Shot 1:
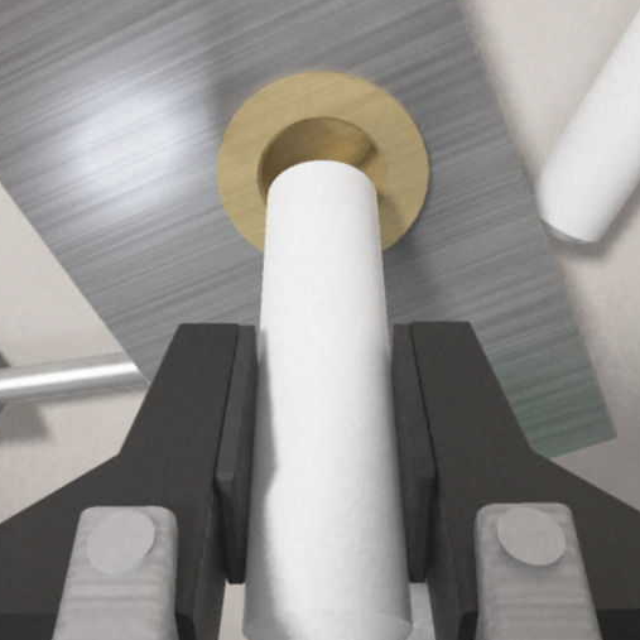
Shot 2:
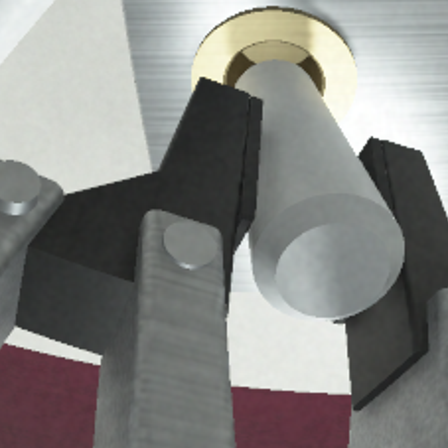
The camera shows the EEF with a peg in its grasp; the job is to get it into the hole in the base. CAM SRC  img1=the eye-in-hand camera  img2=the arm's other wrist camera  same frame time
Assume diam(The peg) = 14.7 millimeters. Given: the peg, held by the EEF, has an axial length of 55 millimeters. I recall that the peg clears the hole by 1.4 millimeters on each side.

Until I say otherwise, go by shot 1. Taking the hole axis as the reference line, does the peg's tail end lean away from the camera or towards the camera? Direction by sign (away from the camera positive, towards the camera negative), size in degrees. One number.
19
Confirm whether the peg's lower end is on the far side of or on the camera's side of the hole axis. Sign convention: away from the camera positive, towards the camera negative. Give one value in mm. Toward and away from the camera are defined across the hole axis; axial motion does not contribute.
-0.1
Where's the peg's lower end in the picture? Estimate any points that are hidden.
[322, 189]
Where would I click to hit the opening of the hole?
[322, 178]
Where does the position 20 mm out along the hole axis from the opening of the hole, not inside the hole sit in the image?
[322, 251]
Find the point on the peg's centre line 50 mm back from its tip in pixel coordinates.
[327, 590]
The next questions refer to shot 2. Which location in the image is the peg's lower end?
[273, 97]
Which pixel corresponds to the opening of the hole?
[274, 84]
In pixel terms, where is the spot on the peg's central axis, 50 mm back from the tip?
[323, 244]
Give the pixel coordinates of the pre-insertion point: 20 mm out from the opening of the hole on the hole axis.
[270, 157]
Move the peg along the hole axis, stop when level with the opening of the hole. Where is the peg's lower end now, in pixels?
[274, 85]
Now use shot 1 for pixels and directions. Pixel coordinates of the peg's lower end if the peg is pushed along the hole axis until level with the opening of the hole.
[322, 177]
